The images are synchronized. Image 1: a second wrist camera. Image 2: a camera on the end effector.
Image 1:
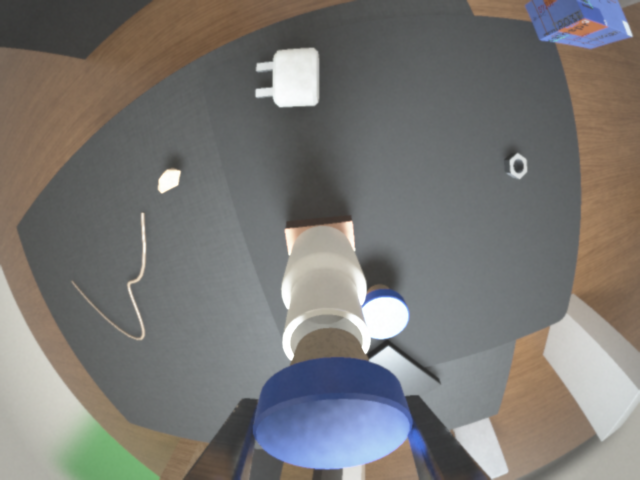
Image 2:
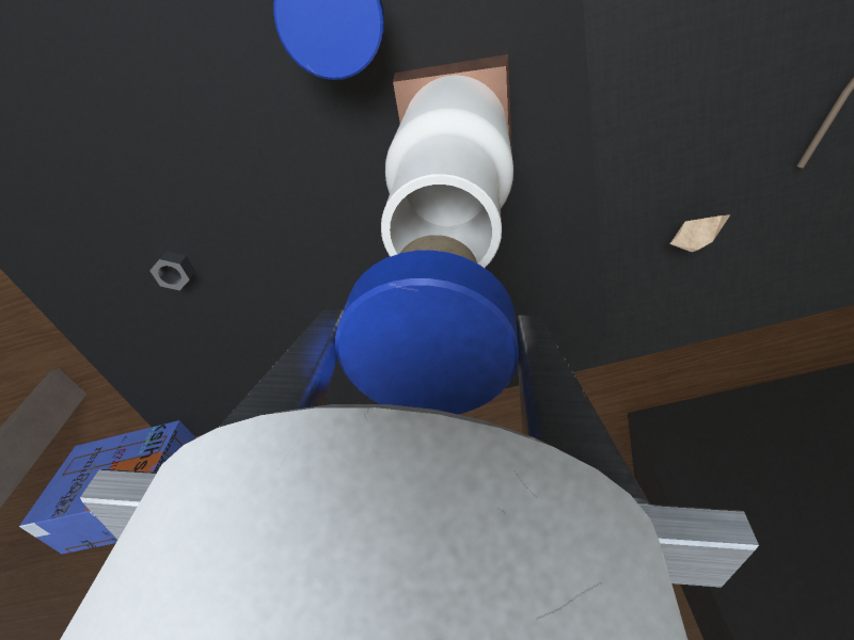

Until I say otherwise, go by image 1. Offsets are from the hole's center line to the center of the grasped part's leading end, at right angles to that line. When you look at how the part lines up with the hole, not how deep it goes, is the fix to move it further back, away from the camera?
Yes
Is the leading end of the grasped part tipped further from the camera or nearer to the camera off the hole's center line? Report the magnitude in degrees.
0°
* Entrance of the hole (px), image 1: [326, 344]
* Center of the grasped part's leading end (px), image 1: [328, 353]
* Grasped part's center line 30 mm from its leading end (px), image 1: [332, 422]
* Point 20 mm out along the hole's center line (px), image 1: [328, 379]
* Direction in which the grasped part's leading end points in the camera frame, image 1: [0.00, -0.30, 0.95]
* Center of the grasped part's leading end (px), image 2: [436, 272]
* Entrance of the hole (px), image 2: [440, 233]
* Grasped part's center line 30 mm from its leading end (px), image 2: [428, 339]
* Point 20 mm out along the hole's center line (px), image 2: [435, 268]
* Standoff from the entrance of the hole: 12.3 mm
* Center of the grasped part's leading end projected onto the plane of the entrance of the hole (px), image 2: [439, 251]
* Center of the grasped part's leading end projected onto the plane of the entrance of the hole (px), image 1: [327, 333]
